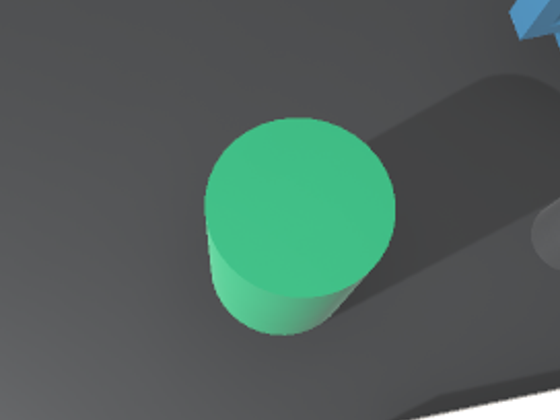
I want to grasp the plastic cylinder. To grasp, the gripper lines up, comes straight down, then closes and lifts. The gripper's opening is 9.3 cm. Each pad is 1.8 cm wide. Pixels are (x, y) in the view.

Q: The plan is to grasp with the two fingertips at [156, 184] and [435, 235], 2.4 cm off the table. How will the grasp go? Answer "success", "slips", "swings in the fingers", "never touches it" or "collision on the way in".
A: success
